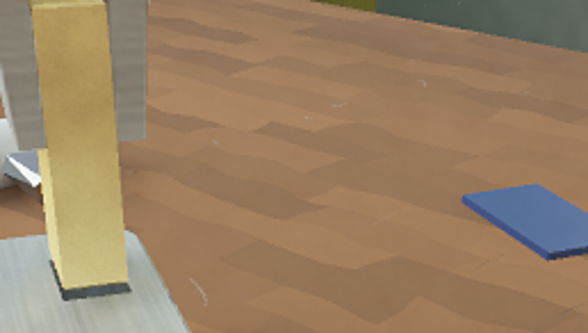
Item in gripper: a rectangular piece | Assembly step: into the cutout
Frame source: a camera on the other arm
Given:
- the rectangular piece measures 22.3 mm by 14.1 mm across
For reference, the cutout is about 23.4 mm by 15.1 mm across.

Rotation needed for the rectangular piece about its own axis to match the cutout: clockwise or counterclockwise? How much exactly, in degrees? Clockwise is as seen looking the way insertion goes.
0°
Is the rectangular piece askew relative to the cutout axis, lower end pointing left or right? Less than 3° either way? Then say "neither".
neither
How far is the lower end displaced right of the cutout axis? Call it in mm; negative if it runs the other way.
-0.1
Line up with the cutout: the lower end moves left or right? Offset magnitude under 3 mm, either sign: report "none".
none
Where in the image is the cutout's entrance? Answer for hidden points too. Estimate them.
x=89, y=275
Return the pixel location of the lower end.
x=88, y=267
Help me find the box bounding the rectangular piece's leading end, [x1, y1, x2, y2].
[52, 247, 125, 289]
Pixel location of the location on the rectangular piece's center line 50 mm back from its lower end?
x=63, y=28
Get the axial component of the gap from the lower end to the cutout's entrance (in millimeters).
1.8 mm
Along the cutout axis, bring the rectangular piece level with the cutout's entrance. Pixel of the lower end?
x=88, y=275
